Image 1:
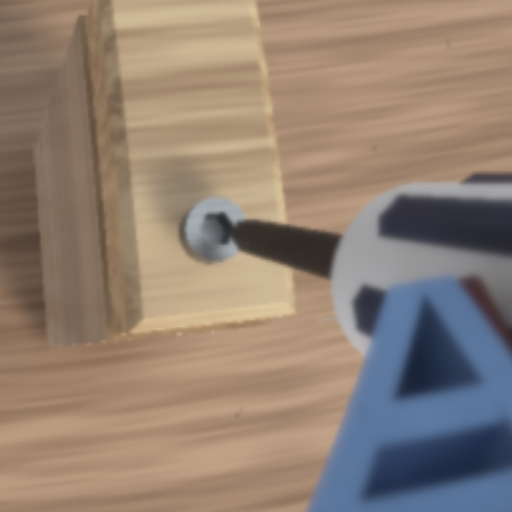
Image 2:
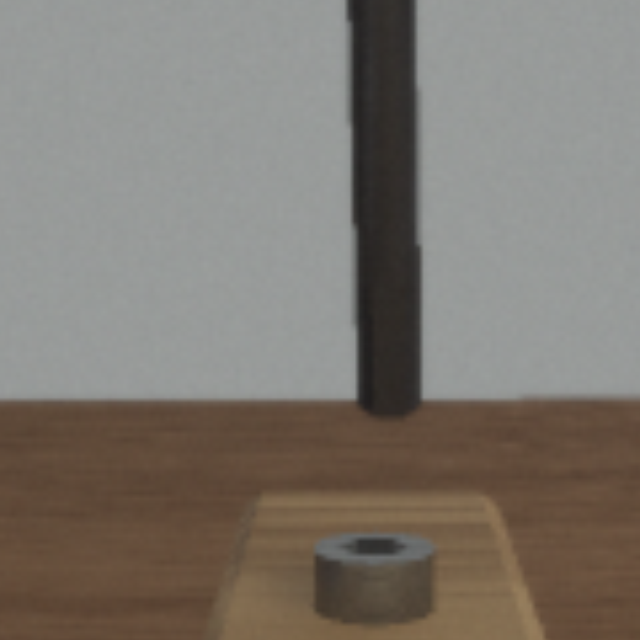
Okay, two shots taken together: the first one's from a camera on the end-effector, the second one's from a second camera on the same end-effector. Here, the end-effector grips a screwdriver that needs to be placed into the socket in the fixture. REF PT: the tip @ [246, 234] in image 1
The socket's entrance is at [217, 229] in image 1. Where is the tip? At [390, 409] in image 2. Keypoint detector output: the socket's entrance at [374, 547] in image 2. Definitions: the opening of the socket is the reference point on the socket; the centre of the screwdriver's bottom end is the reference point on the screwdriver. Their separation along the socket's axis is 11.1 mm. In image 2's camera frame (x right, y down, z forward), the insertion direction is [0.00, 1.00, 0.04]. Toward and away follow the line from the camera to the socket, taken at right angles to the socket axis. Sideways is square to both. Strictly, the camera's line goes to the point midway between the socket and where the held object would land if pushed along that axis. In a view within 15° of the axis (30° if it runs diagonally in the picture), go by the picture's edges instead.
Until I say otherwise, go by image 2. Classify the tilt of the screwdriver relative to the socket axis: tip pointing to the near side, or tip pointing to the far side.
Far side
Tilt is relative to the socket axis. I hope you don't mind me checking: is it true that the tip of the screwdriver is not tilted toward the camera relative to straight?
Yes
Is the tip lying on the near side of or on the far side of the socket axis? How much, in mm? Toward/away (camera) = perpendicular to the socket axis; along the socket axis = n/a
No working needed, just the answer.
Near side, 2 mm
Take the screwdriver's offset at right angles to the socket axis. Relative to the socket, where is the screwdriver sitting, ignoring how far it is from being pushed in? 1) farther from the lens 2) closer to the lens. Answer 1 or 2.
2
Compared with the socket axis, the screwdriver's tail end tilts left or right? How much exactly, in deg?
Left, 1 deg
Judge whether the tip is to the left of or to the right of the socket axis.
Right
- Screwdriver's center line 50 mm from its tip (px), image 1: [391, 270]
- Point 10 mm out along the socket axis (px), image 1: [234, 219]
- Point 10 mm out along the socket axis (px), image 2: [374, 418]
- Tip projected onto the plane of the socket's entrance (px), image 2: [389, 555]
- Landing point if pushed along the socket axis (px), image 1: [226, 244]
